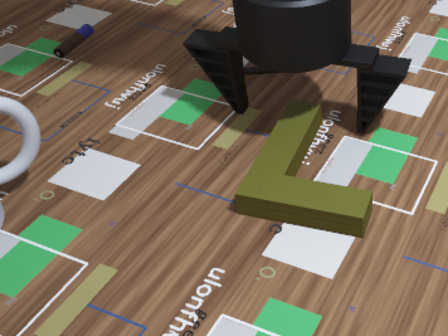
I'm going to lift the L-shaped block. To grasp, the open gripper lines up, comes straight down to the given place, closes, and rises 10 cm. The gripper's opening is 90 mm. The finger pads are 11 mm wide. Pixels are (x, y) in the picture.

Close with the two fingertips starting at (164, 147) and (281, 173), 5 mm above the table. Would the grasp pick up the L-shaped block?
No.
